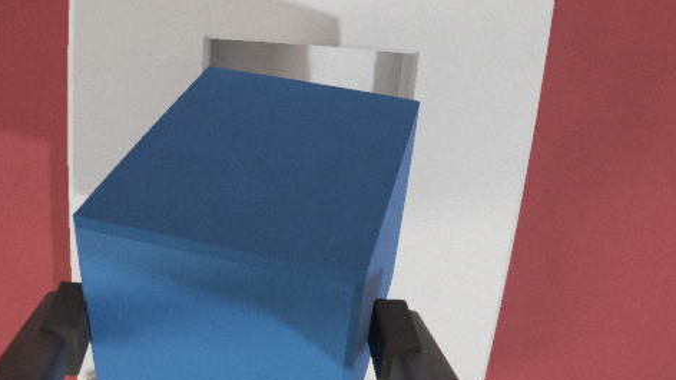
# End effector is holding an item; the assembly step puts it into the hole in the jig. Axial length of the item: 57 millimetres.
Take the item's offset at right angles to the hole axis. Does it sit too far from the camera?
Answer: Yes.
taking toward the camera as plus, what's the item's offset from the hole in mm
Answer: -2.0 mm
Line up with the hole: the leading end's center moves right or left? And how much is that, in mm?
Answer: Right, 0.6 mm
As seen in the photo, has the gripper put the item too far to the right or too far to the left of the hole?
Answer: It has put it too far to the left.
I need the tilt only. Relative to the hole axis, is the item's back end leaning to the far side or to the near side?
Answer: Far side
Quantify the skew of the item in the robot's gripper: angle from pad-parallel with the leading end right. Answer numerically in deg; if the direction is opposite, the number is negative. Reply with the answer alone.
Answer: 16.7
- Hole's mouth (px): (303, 145)
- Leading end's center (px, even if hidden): (306, 173)
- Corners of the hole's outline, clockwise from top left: (208, 39), (414, 54), (390, 243), (199, 232)
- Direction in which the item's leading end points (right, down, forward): [0.24, -0.54, 0.80]
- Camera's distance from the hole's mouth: 17.3 cm
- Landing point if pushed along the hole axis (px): (302, 154)
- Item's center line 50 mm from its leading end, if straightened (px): (326, 282)
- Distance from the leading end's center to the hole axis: 2.1 mm
